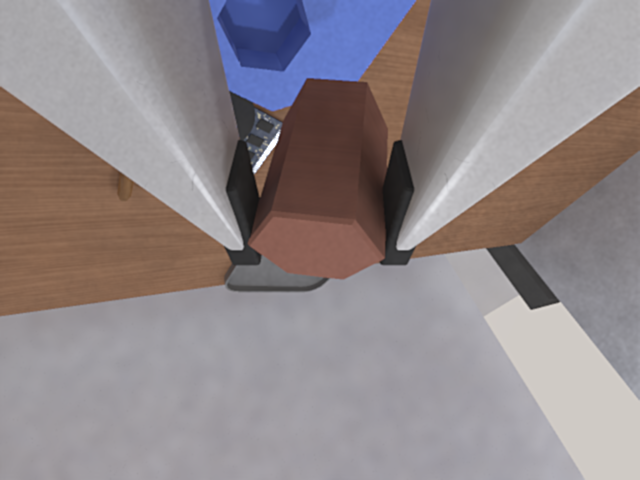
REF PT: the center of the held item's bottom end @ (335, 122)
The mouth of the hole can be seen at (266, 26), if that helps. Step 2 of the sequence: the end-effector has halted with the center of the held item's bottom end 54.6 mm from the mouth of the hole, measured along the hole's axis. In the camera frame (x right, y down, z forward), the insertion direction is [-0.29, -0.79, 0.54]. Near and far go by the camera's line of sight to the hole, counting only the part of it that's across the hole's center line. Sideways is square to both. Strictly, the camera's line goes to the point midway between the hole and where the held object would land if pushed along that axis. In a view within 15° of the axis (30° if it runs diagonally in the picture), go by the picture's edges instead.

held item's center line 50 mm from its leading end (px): (316, 239)
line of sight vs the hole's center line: 21°
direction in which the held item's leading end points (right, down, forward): [0.13, -0.85, 0.50]
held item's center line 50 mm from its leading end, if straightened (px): (392, 228)
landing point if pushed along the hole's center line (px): (298, 54)
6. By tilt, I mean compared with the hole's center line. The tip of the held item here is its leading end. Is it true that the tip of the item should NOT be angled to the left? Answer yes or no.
no
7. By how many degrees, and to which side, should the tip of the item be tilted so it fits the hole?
24° to the left
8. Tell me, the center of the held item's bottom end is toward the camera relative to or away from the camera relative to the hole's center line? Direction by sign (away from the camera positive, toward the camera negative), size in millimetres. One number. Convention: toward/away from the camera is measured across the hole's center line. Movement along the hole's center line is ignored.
16.6
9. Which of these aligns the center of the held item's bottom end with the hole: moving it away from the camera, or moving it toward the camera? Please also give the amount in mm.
toward, 16.6 mm
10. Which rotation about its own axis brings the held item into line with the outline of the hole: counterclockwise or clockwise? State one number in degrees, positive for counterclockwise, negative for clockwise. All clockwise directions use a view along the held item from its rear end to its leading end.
-15
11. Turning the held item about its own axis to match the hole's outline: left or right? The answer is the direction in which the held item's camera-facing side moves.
right
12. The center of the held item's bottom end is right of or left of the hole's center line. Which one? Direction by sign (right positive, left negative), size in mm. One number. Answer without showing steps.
6.8
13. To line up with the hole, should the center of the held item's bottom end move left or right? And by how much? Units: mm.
left, 6.8 mm
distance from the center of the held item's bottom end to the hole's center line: 18.0 mm
